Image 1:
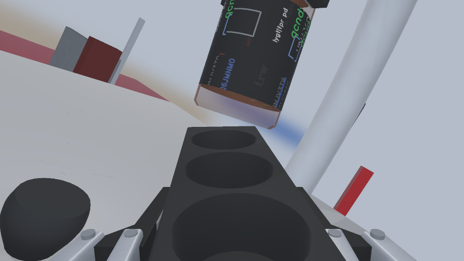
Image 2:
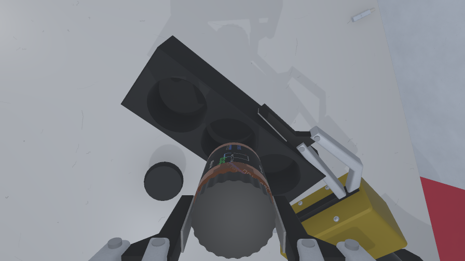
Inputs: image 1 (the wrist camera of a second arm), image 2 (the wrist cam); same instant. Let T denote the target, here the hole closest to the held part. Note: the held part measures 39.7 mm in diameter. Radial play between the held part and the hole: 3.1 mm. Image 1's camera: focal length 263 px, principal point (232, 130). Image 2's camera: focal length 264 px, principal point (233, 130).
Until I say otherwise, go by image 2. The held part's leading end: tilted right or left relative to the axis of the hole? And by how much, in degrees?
1° left
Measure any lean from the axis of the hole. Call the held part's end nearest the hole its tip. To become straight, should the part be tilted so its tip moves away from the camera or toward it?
It should be tilted so its tip moves toward the camera.
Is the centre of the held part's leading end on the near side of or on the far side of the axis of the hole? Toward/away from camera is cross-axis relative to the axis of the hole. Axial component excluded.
Far side
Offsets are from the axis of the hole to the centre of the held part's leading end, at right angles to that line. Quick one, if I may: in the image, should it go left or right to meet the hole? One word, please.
left
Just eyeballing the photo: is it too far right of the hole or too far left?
It's too far right.
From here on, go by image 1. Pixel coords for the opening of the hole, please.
(229, 167)
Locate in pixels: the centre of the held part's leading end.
(233, 117)
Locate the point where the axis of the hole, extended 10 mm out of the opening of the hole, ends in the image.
(229, 148)
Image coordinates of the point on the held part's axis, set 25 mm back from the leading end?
(250, 65)
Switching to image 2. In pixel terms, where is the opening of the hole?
(228, 143)
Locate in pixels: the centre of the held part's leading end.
(233, 168)
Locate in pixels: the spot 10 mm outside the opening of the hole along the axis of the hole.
(227, 150)
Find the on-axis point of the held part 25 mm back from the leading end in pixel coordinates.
(233, 181)
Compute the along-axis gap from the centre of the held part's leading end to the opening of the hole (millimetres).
28
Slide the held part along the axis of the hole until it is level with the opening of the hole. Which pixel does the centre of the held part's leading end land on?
(236, 146)
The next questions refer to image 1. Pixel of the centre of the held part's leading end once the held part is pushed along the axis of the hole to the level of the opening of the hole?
(233, 172)
